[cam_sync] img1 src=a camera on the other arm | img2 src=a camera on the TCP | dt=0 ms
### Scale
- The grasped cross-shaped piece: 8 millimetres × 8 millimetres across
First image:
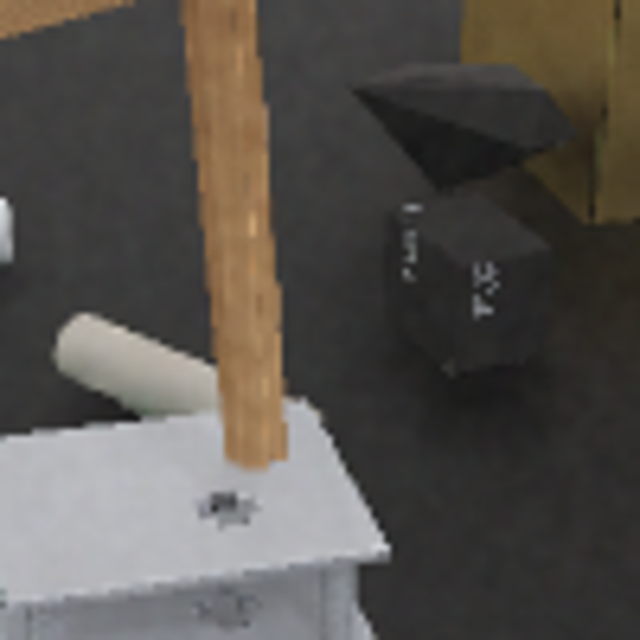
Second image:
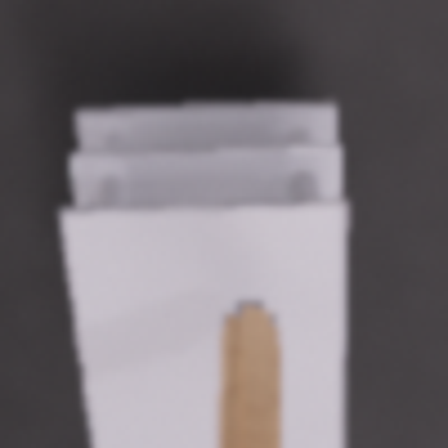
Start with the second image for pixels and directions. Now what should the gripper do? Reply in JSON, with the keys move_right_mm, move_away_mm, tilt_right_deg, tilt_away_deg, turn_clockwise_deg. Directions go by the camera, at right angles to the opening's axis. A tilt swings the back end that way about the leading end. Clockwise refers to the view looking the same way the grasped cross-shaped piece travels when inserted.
{"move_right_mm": -0.1, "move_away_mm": 4.0, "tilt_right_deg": 1, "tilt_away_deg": -4, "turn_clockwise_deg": -18}
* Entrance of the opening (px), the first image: (227,507)
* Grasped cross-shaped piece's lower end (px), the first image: (257,455)
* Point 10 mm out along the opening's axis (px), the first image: (227,444)
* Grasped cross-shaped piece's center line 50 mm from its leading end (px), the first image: (226,86)
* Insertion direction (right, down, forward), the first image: [-0.02, 0.81, 0.58]
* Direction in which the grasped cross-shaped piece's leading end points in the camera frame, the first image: [0.05, 0.81, 0.58]
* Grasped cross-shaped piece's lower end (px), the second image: (250,331)
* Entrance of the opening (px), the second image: (249,326)
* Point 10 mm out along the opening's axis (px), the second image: (250,363)
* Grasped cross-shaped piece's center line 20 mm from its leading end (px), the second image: (249,420)
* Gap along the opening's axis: 7.9 mm
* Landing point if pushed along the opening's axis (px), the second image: (249,302)
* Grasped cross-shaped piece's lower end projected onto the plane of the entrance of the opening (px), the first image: (256,504)
